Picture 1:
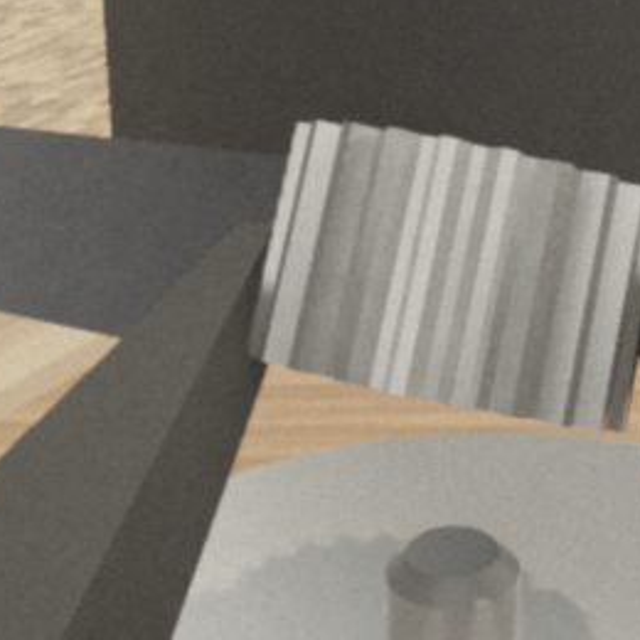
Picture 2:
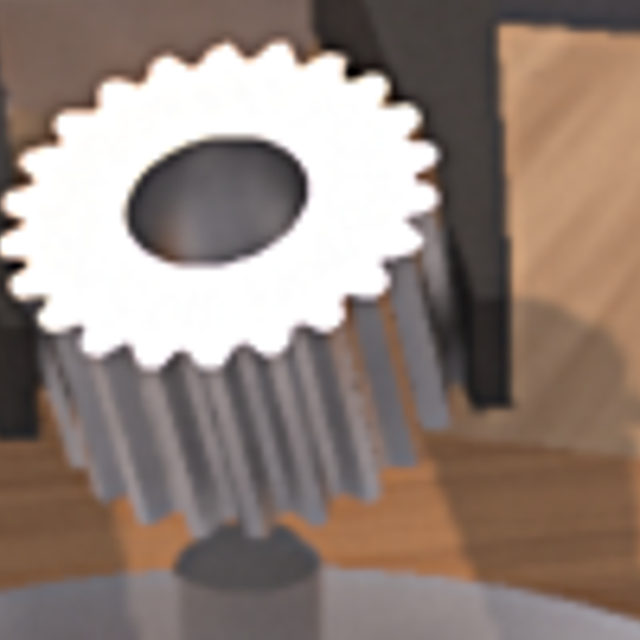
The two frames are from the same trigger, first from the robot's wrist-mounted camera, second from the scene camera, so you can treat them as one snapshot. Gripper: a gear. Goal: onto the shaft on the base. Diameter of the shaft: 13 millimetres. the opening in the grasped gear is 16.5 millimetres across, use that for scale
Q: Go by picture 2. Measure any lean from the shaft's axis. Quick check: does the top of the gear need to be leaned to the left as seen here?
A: No.

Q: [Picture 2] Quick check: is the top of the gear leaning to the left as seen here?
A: Yes.

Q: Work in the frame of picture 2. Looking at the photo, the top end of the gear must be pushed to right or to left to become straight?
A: right

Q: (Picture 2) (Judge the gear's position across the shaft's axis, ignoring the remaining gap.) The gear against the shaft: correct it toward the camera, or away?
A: away

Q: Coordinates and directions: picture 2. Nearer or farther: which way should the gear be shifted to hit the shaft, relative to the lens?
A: Farther

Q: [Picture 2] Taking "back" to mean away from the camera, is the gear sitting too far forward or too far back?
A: too far forward

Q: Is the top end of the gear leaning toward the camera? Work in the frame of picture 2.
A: Yes

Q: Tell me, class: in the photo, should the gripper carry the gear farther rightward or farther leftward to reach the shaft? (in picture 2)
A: It should carry it farther leftward.

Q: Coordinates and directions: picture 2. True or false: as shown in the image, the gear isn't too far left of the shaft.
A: True

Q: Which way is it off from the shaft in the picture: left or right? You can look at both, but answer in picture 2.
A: Right
